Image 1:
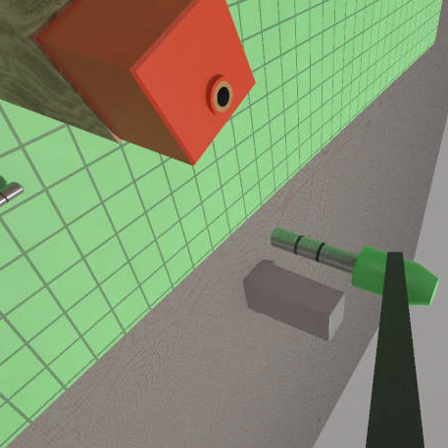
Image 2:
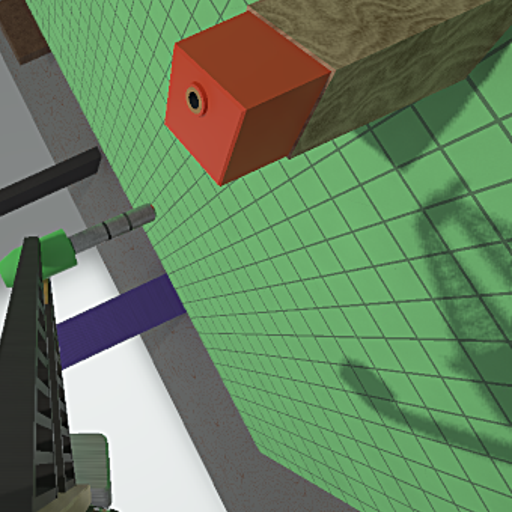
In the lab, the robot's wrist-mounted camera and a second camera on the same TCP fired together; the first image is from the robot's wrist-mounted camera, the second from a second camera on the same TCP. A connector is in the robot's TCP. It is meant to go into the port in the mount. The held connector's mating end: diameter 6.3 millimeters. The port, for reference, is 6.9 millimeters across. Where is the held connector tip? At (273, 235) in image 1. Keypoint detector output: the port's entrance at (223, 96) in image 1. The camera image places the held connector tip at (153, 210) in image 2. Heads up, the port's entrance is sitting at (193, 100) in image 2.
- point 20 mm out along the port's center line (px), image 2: (148, 120)
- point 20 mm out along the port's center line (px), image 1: (272, 113)

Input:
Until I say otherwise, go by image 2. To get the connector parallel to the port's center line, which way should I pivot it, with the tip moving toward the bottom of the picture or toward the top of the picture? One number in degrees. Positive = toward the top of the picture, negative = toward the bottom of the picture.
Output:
+1.0

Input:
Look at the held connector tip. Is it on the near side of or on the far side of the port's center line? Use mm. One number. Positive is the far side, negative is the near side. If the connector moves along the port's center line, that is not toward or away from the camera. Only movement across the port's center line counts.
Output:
-28.2
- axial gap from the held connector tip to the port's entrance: 41.7 mm
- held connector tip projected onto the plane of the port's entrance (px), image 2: (265, 159)
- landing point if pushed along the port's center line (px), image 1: (163, 193)

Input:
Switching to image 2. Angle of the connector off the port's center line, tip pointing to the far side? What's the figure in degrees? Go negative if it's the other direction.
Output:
-1.5
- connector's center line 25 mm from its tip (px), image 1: (345, 261)
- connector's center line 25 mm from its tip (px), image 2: (83, 240)
